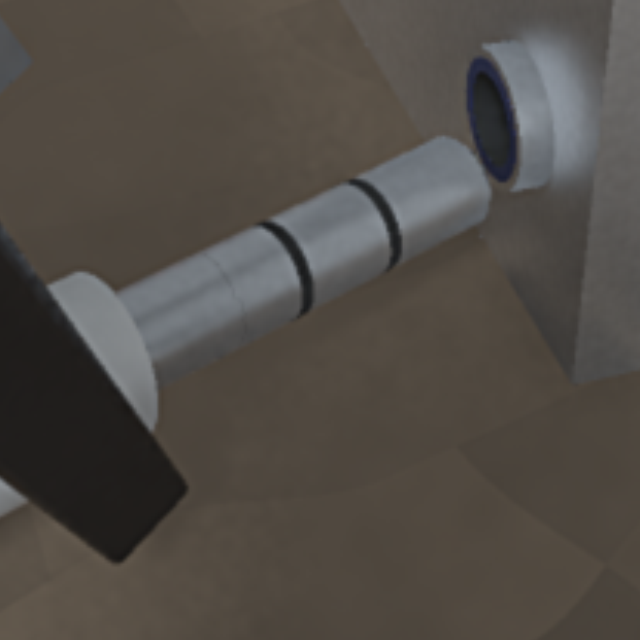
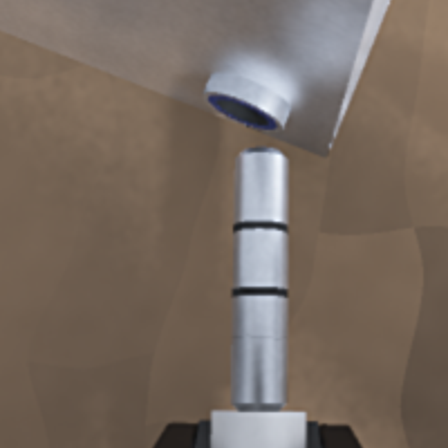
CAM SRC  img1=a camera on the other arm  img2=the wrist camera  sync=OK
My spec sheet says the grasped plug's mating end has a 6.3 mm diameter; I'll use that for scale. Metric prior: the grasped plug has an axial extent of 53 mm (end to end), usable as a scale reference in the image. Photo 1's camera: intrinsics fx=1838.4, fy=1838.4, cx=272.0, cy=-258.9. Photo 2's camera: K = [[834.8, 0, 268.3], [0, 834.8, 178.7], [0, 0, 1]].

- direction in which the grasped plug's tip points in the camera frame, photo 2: [0.01, -0.97, 0.26]

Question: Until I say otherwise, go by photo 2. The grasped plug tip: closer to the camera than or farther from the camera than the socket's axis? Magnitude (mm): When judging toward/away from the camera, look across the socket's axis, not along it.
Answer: farther, 1 mm

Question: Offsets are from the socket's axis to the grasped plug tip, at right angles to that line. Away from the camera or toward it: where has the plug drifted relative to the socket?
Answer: Away from it
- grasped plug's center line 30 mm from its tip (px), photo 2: (258, 411)

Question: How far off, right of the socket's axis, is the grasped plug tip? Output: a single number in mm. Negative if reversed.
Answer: 4
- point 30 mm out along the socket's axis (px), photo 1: (78, 195)

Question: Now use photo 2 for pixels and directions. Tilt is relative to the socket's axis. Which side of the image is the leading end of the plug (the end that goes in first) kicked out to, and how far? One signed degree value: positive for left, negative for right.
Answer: 21°

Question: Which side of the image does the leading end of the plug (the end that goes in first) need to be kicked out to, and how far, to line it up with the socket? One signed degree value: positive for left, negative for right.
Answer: -21°
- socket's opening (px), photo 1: (490, 119)
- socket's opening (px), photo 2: (242, 112)
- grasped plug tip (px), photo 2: (261, 152)
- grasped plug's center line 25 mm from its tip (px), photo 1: (175, 321)
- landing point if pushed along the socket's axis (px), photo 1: (511, 167)
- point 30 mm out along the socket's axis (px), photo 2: (140, 349)
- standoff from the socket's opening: 3 mm

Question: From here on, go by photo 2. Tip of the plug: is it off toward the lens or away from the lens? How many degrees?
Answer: Away from the lens, 5°

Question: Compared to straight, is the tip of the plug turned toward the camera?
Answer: No
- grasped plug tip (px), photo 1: (466, 175)
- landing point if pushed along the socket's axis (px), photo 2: (271, 127)
